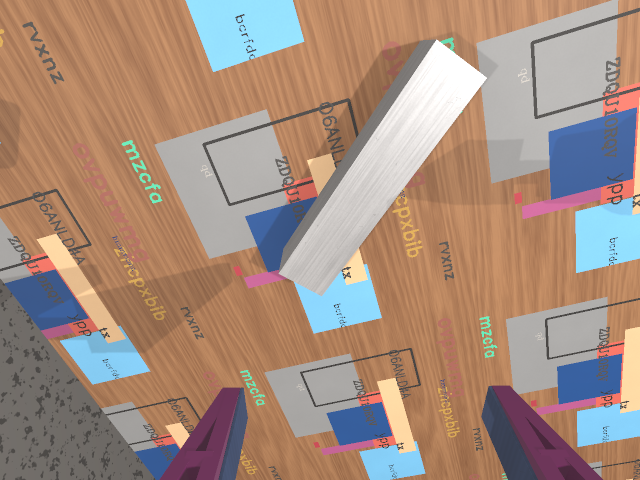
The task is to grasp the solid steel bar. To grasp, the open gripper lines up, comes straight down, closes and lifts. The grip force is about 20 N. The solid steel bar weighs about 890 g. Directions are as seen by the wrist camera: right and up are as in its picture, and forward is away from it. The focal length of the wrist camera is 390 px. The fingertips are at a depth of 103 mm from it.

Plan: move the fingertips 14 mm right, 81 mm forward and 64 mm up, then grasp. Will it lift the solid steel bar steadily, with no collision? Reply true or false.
false

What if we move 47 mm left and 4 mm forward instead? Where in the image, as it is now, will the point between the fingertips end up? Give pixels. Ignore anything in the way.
[191, 396]

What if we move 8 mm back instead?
[368, 415]

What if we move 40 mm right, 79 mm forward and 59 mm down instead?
[430, 458]

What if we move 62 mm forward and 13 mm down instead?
[347, 372]

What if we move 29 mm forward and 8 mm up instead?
[354, 343]

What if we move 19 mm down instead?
[364, 474]

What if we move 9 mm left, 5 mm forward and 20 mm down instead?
[329, 467]
